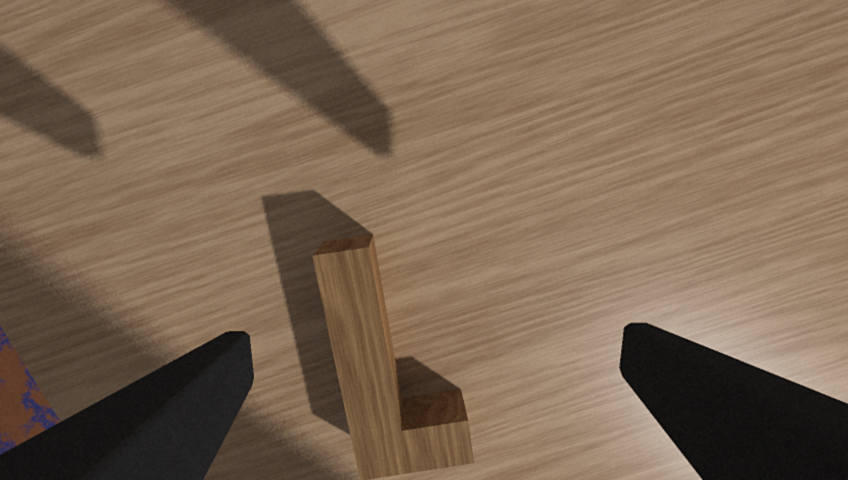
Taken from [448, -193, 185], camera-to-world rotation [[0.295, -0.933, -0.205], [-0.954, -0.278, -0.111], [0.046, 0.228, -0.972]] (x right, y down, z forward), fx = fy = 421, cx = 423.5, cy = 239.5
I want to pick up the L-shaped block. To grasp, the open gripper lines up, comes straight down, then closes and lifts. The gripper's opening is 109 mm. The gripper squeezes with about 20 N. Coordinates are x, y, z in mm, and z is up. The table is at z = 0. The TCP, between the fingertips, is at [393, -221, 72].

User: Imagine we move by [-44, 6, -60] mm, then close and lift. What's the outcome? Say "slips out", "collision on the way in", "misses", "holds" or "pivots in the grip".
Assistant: holds

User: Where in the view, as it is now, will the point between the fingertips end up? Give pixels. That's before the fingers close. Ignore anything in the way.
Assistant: [387, 370]
